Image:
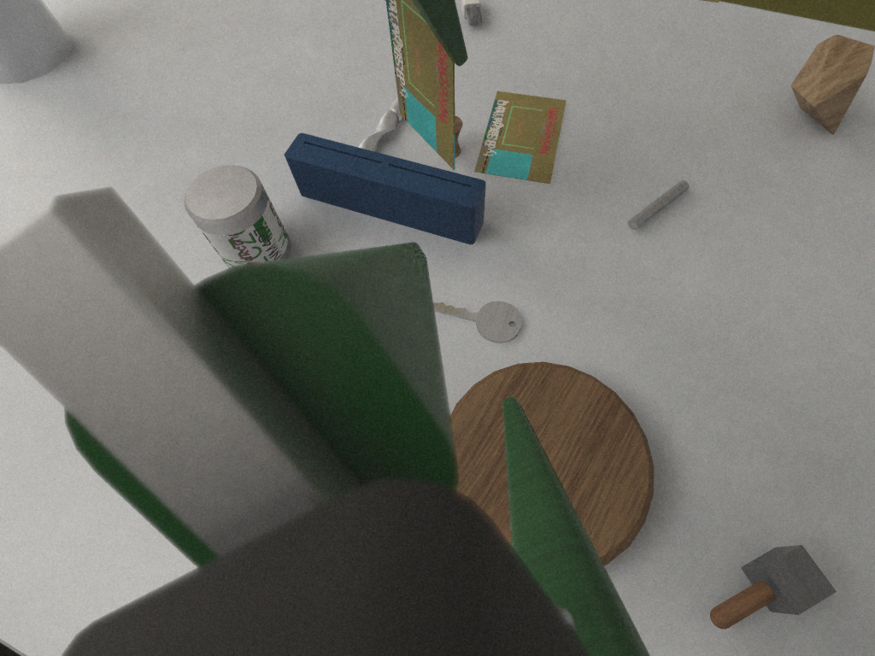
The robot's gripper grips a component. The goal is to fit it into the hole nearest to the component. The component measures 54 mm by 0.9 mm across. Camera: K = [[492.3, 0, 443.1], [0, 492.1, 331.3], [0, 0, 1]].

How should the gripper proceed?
Roll the component 34 deg anticlockwise, as seen from its upper end. Then guide it straight in.
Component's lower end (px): (426, 141)
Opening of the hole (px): (429, 175)
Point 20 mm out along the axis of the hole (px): (427, 149)
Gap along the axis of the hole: 26.4 mm
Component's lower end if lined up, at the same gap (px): (426, 141)
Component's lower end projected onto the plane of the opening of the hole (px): (429, 175)
